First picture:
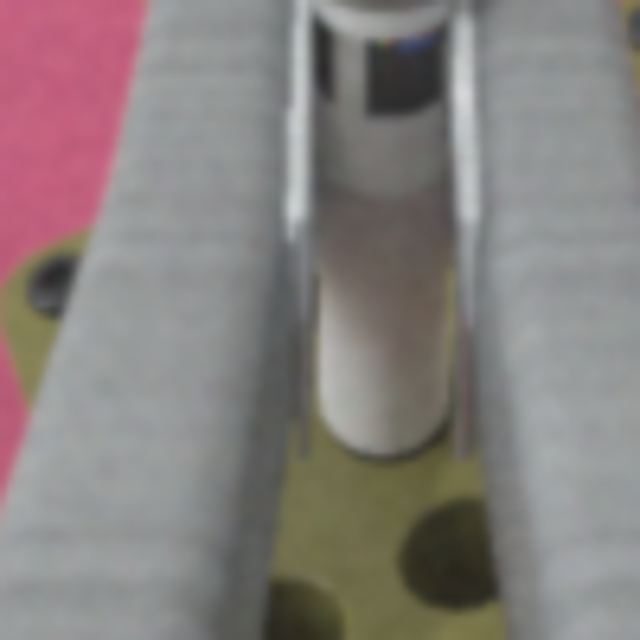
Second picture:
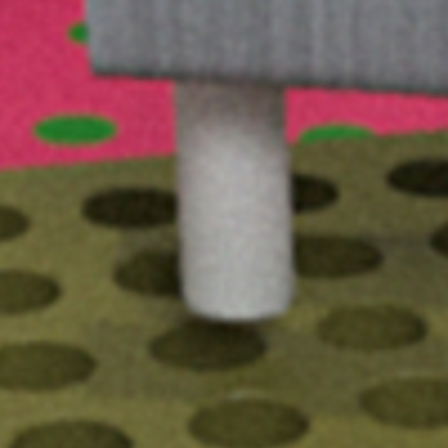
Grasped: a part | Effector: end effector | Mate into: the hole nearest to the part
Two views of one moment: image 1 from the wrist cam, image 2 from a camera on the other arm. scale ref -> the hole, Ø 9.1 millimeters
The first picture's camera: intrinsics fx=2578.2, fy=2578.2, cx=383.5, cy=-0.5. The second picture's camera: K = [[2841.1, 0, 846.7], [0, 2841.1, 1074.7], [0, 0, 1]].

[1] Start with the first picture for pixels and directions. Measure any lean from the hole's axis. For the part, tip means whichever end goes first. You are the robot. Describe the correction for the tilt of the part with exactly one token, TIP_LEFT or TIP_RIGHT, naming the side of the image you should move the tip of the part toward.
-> TIP_RIGHT
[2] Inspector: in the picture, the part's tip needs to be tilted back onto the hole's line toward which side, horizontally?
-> Right
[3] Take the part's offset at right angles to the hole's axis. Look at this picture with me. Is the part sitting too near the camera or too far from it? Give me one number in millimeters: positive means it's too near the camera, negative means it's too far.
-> +3 mm
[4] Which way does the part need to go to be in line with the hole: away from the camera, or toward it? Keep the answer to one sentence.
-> It needs to go away from the camera.
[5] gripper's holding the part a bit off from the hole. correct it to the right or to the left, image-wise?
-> to the right
